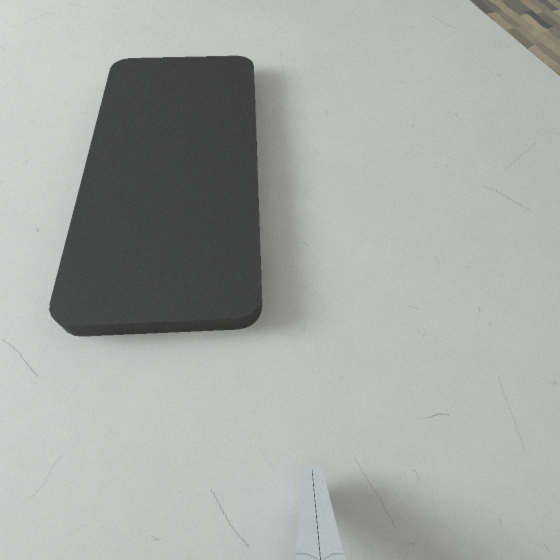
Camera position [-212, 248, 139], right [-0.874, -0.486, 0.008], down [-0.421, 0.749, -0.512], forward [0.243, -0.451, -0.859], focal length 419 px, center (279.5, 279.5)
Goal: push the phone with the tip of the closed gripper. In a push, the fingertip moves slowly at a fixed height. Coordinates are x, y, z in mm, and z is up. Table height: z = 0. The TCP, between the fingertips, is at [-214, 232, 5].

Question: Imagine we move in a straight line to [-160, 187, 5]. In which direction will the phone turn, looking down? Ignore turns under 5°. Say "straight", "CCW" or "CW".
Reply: straight

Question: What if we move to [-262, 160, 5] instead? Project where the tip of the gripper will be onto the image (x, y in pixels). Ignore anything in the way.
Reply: [531, 349]

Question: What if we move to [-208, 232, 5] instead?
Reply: [290, 467]
